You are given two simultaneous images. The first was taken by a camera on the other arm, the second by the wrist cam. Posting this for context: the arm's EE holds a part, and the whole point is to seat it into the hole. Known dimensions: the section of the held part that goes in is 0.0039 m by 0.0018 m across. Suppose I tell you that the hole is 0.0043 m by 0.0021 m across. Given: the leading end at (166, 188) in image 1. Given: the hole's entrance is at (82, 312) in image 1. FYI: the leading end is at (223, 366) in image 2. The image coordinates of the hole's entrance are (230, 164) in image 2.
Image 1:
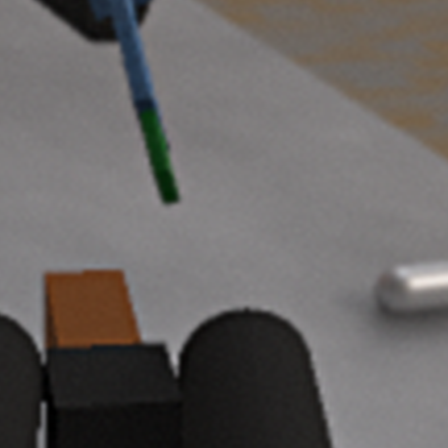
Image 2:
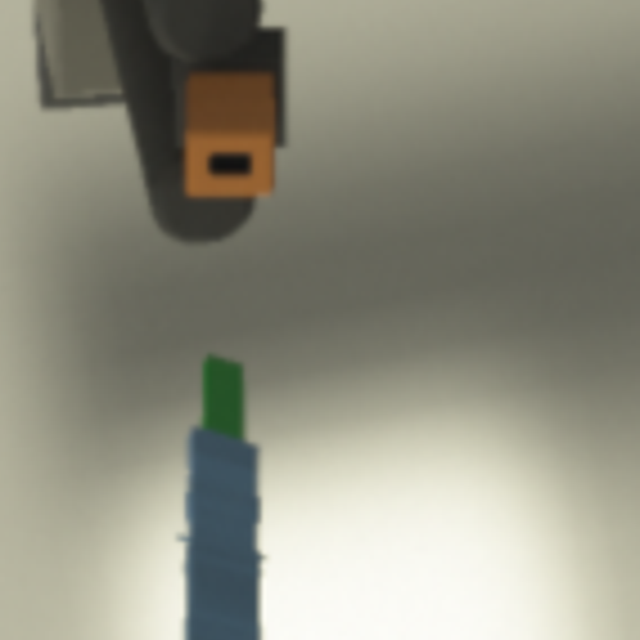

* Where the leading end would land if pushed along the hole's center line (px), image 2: (223, 263)
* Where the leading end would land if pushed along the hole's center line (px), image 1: (203, 300)
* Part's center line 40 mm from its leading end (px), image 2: (222, 615)
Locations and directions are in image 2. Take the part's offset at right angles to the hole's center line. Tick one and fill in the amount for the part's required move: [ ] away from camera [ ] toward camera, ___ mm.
Toward camera, 10.9 mm
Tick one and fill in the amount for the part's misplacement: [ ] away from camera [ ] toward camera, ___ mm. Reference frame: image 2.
Away from camera, 10.9 mm
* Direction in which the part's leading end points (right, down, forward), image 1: [0.09, 0.56, -0.83]
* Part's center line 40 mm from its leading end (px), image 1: (127, 28)
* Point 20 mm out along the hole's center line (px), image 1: (58, 206)
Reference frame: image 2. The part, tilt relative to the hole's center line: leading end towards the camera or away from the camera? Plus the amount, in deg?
Towards, 2°
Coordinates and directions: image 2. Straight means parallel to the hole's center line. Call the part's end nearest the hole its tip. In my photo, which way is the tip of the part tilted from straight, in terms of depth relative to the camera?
Toward the camera
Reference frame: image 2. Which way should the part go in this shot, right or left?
It should go right.
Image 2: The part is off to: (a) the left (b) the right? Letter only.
a
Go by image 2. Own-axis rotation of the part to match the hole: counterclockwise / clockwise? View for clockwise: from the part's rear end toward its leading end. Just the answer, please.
Counterclockwise
